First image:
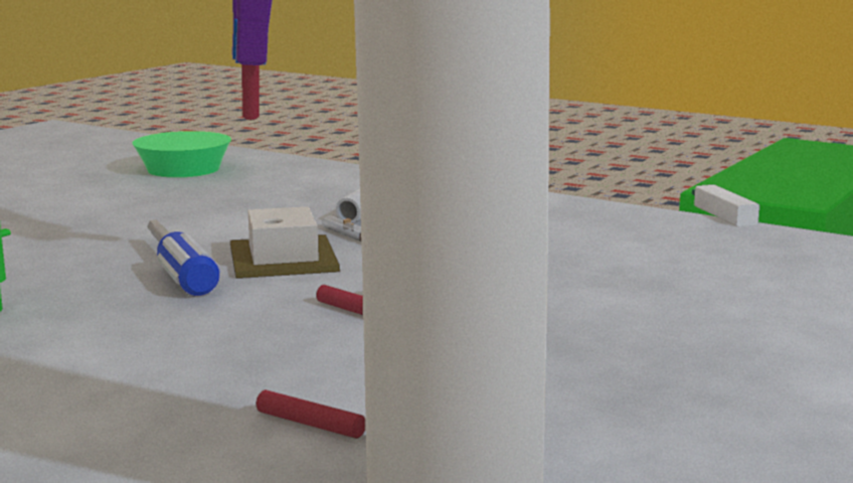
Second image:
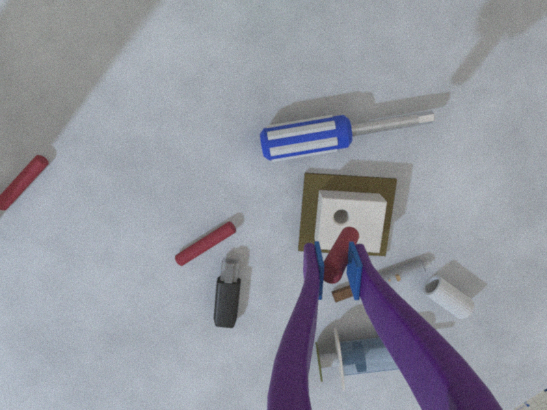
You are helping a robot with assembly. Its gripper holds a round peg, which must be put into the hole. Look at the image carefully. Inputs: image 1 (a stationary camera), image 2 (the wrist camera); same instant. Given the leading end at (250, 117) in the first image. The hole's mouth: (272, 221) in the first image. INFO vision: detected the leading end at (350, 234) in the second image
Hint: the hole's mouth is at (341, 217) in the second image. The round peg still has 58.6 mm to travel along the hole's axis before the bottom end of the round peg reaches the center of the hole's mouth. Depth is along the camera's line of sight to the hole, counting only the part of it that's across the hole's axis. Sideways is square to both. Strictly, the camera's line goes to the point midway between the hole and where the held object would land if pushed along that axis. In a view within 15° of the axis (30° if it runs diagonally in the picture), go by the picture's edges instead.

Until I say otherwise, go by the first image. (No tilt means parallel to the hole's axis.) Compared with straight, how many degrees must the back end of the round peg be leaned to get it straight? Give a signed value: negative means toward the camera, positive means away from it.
+19°
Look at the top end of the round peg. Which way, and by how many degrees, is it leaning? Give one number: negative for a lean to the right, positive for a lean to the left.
-2°
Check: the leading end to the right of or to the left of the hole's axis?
left
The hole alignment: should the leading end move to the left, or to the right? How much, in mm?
right, 9.2 mm
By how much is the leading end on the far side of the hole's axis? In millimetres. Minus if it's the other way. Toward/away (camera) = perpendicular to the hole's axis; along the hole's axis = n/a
-6.2
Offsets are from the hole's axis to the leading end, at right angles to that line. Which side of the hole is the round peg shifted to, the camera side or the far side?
The camera side, 6.2 mm.
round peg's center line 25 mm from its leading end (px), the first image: (250, 74)
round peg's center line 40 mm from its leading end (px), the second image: (333, 266)
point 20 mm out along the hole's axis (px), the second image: (346, 227)
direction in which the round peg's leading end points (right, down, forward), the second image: [0.33, -0.26, 0.91]
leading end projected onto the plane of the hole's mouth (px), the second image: (334, 201)
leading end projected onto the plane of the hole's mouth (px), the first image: (255, 224)
